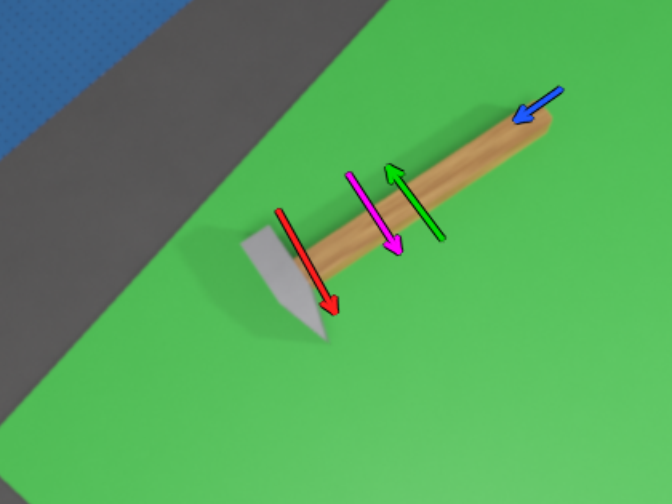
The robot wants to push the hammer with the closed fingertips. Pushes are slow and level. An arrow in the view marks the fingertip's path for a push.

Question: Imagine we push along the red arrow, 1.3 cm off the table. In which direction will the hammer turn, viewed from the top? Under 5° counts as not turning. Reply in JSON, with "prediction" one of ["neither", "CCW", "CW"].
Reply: {"prediction": "CW"}
